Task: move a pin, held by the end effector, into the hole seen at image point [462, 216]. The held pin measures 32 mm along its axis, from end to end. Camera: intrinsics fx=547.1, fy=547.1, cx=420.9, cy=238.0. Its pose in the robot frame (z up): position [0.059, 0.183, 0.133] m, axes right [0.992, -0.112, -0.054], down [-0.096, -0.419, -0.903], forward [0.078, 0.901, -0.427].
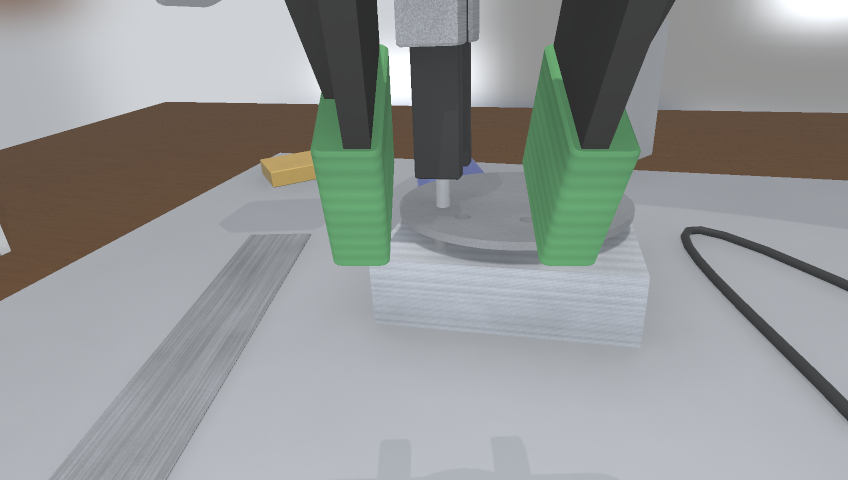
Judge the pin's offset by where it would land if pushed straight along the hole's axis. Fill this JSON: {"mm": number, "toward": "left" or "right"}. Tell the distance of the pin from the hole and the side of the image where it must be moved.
{"mm": 8, "toward": "right"}
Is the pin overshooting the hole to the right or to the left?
left
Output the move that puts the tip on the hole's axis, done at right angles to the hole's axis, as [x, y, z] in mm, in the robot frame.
[6.9, -10.0, 0.5]
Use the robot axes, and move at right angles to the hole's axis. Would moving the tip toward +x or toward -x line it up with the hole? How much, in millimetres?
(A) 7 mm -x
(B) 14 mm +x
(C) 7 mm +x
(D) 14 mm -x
C
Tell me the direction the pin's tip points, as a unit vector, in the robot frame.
[-0.03, -0.07, -1.00]
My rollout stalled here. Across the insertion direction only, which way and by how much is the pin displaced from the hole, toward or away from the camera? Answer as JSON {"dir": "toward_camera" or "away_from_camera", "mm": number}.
{"dir": "away_from_camera", "mm": 9}
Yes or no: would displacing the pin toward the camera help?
Yes
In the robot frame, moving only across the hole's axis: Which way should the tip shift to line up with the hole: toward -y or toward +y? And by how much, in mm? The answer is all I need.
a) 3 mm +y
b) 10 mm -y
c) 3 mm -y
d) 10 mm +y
b
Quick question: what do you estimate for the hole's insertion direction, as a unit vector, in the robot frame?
[-0.03, -0.07, -1.00]
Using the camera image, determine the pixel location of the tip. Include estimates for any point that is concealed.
(443, 208)
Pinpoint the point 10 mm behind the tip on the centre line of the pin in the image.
(442, 186)
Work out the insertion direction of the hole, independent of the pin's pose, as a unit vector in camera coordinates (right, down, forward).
[0.04, 0.93, 0.36]
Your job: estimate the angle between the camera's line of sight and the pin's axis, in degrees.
72°
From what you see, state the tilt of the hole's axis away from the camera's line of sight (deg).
71°
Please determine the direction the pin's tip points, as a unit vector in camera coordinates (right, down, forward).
[0.04, 0.93, 0.36]
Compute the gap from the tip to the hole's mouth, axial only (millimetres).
1 mm
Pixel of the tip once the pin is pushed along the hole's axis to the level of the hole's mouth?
(443, 210)
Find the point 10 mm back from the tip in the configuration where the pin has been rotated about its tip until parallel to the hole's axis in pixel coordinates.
(442, 186)
